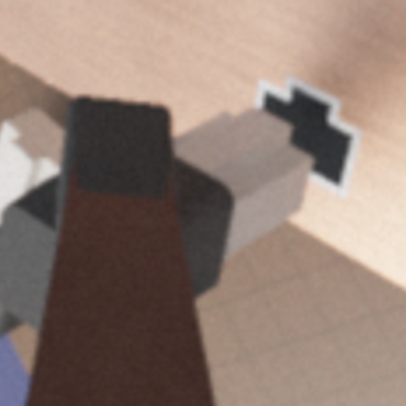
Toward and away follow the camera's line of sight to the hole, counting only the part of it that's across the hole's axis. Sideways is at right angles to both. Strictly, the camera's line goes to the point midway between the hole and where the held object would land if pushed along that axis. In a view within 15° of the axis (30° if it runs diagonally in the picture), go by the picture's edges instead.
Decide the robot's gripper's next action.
It's lined up and straight, so slide it straight in.
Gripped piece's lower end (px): [264, 159]
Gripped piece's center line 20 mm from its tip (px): [143, 227]
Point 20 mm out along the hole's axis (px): [188, 202]
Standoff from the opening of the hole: 7 mm
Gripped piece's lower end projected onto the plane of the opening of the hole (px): [302, 138]
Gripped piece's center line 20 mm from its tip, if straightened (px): [143, 227]
